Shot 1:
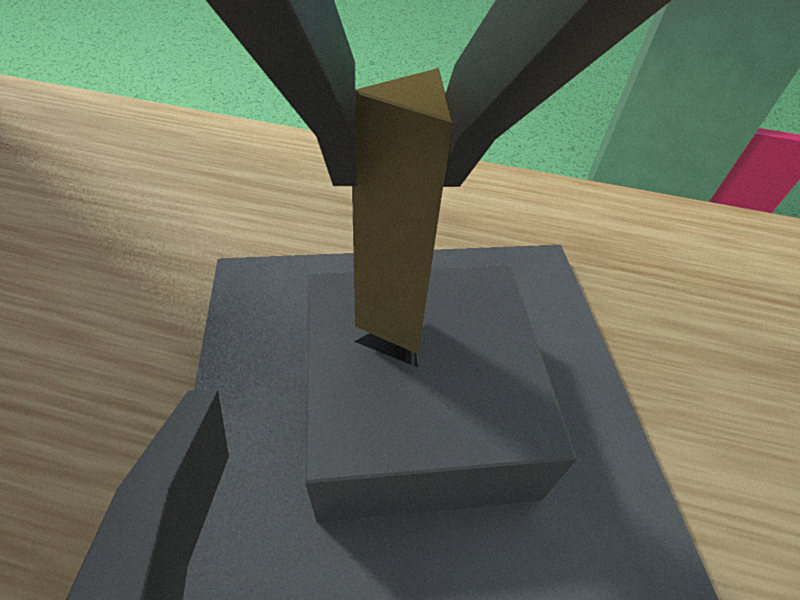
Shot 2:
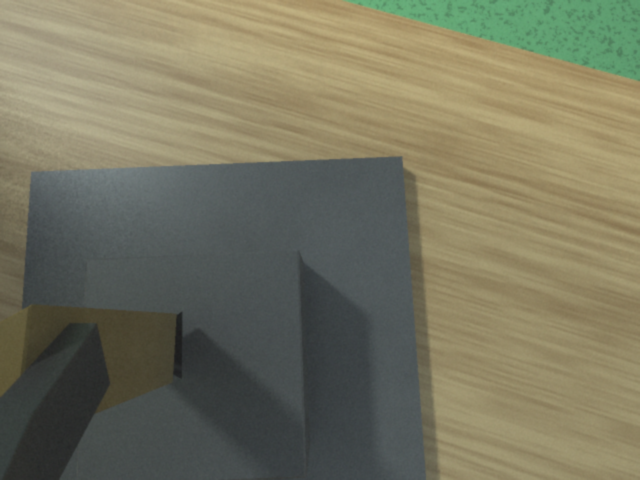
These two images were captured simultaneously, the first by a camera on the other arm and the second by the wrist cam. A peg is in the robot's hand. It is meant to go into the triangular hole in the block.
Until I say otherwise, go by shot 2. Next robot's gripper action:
Twist the peg 2° counterclockwise, as seen from its tail end. Then push it straight in.
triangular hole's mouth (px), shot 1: (393, 339)
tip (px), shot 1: (395, 326)
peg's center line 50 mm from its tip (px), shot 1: (403, 227)
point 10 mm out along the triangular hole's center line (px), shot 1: (394, 324)
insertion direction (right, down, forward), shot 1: [-0.05, 0.63, 0.77]
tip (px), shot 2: (155, 347)
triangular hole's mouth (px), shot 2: (162, 345)
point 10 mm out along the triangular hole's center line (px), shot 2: (154, 347)
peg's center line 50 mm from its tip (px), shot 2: (93, 356)
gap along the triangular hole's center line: 8.7 mm
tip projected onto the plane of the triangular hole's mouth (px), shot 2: (163, 345)
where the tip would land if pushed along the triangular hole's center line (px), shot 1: (394, 339)
